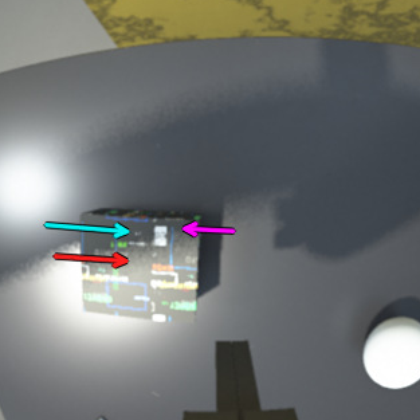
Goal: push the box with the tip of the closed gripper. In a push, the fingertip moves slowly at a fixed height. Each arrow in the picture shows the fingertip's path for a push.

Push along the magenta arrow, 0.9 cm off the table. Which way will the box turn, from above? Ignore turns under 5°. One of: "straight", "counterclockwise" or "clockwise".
counterclockwise
